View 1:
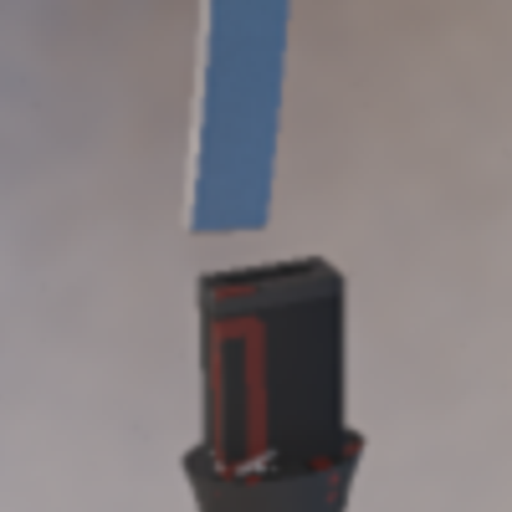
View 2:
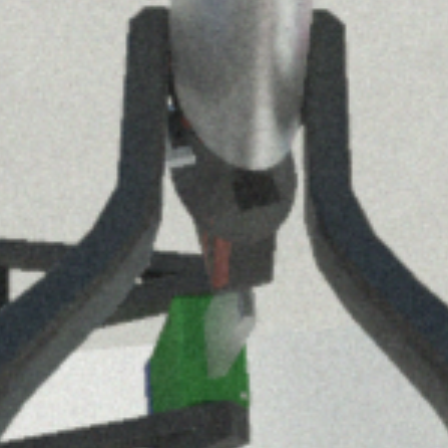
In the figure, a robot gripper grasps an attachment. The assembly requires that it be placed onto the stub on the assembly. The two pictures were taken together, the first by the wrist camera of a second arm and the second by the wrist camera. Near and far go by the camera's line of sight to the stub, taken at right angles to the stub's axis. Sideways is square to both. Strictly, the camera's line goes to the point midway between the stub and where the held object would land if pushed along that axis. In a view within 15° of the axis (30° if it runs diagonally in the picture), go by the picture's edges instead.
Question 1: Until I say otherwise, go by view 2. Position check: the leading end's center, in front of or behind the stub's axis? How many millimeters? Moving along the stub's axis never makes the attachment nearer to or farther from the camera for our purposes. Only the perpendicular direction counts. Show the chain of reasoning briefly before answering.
View 2: leading end at (229, 241), stub at (246, 287)
View 1: leading end at (270, 274), stub at (223, 230)
Let g be the gap along the axis, d the offset away from view 2's camera, and s the offset to the right in view 2
s ≈ -3.9 mm
In view 2 it looks 3.4 mm out along the axis: 0.35 g + 0.94 d + 0.03 s = 3.4
In view 1 it looks 3.4 mm out along the axis: 0.94 g - 0.28 d - 0.18 s = 3.4
Solving: g = 3.6 mm, d = 2.4 mm
Final answer: behind, 2.4 mm
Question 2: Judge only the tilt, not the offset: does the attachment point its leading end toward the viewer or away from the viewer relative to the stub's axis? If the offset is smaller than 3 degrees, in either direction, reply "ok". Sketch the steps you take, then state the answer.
Leading end at (229, 241)
30 mm back along its center line: (234, 93)
If it were straight, that would be at (281, 129)
The difference has a component of 12.7 px away from the viewer
At about 9.82 px/mm, that's 12.7 / 9.82 = 1.3 mm
Its tail end leans asin(1.3 / 30) = 2° that way, so its leading end points toward the viewer
Final answer: ok
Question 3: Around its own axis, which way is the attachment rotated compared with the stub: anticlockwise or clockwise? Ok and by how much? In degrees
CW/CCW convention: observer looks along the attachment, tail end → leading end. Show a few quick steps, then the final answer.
Across its leading end, its midline runs from (199, 247) to (258, 234)
Matched to the stub, that would run from (198, 243) to (259, 238)
So it's rolled about 9° anticlockwise
Final answer: anticlockwise, 9 degrees
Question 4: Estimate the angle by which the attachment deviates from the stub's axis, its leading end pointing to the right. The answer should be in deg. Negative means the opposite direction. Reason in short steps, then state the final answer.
Leading end at (229, 241)
30 mm back along its center line: (234, 93)
If it were straight, that would be at (281, 129)
The difference has a component of 58.0 px to the left
At about 11.0 px/mm, that's 58.0 / 11.0 = 5.3 mm
Its tail end leans asin(5.3 / 30) = 10° that way, so its leading end points to the right
Final answer: +10
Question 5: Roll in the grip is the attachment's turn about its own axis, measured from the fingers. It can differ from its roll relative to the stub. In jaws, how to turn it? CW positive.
+16°
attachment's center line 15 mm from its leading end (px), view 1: (274, 433)
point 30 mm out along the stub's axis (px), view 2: (300, 185)
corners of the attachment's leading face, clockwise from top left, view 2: (186, 199), (244, 186), (274, 283), (213, 298)
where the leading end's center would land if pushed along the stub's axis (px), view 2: (224, 252)
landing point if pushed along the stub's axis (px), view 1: (275, 235)
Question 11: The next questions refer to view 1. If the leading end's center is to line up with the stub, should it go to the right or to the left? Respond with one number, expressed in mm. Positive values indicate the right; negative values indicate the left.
-4.6
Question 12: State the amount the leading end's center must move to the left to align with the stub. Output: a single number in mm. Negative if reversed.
+4.6
